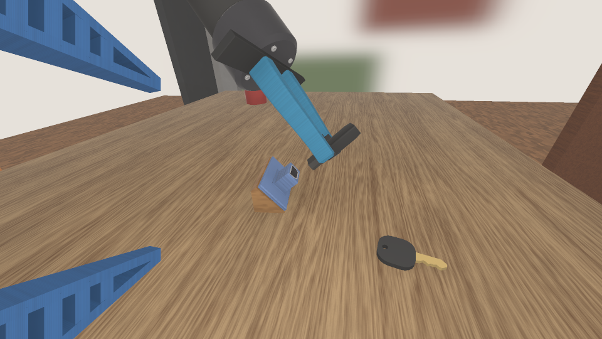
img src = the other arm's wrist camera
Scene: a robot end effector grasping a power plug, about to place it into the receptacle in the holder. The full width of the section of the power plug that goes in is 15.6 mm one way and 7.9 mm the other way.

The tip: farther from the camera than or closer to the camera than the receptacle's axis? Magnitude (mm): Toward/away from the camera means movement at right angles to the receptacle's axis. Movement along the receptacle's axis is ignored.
Hard to tell from this view: somewhere between 7.0 mm closer and 4.0 mm farther. I'd look again from closer, or from another side.
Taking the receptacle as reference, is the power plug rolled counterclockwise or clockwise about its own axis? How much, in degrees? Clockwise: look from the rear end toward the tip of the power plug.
Hard to tell from this view: probably between 26° clockwise and 2° counterclockwise. A closer look or another angle would help.
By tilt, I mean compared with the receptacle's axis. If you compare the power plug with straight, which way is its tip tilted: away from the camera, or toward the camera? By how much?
Toward the camera, 11 degrees
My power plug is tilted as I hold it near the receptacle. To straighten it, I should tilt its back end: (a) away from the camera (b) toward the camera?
b
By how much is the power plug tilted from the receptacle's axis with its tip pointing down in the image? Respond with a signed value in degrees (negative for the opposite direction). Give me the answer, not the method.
+4
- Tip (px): [310, 165]
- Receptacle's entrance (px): [294, 172]
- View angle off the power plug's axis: 81°
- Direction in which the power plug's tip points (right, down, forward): [-0.75, 0.63, 0.21]
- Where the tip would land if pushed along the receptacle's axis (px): [295, 176]
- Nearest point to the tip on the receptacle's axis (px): [308, 161]
